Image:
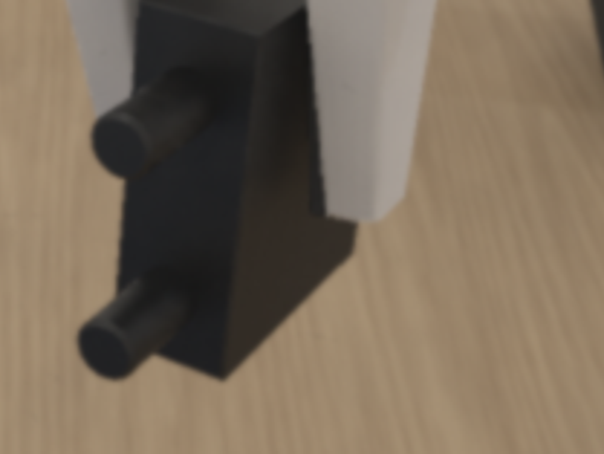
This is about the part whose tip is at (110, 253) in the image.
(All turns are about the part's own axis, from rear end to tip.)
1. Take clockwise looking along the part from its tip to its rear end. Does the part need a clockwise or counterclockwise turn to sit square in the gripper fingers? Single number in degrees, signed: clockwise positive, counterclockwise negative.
-9

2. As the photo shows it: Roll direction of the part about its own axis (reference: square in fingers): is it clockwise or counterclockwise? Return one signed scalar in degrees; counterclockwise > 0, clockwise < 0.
-9

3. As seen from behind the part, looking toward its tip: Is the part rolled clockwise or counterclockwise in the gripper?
Counterclockwise
